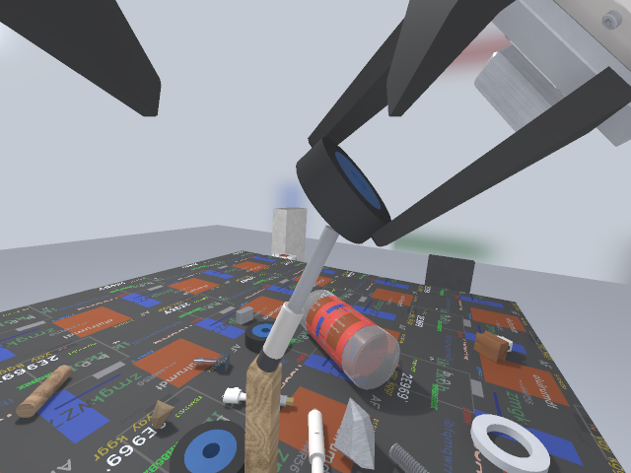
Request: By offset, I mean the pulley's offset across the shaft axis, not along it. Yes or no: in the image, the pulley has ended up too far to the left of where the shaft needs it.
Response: Yes
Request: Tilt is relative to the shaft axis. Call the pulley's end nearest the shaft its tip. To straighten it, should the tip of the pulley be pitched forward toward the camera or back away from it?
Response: The tip should be pitched forward toward the camera.
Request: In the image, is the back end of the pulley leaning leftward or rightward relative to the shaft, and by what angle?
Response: Rightward, 25.2°
